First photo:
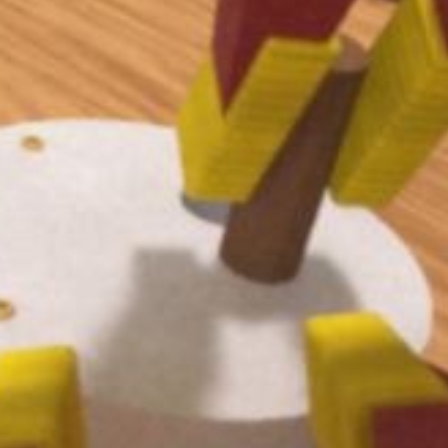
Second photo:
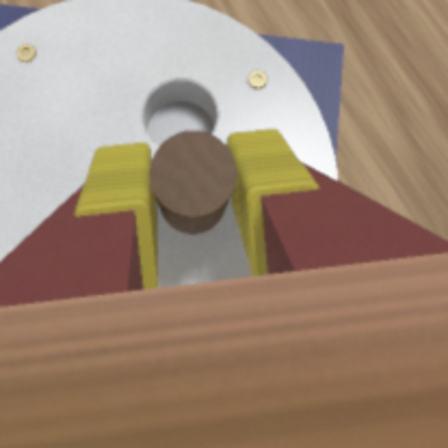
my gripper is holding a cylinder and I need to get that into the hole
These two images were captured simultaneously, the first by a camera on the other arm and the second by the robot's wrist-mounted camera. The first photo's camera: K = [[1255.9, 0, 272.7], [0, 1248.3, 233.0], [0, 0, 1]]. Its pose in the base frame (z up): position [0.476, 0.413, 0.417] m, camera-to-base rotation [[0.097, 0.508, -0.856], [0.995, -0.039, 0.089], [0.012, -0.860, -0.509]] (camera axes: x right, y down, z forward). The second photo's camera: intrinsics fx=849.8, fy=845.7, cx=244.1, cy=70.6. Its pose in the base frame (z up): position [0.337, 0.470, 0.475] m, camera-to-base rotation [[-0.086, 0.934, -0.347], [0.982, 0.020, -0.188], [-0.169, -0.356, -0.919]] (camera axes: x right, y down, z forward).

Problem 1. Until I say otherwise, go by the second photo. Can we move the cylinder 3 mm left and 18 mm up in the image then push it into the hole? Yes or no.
No. Swing the cylinder's back end 5 degrees up in the image, pivoting on its tip. Then make that move, and guide it straight in.

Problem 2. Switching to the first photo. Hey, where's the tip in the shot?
(259, 258)

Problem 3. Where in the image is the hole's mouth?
(223, 203)

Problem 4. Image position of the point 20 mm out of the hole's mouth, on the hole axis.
(249, 102)

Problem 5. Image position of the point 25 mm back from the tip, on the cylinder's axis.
(299, 130)

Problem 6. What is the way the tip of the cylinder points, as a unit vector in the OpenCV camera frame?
[-0.25, 0.80, 0.55]

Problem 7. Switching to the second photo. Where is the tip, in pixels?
(193, 200)

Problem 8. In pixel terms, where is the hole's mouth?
(180, 114)

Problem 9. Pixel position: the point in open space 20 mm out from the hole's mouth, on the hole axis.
(178, 83)

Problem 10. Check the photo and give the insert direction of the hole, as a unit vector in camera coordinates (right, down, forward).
[-0.05, 0.34, 0.94]

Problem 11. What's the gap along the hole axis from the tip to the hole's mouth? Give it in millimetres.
1 mm

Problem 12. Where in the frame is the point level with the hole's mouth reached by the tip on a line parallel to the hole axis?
(193, 200)

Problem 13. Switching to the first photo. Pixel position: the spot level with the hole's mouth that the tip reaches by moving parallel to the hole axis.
(258, 262)

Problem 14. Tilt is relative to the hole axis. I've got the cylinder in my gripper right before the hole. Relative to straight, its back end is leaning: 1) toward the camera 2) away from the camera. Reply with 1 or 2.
1

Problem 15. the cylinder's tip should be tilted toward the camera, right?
yes
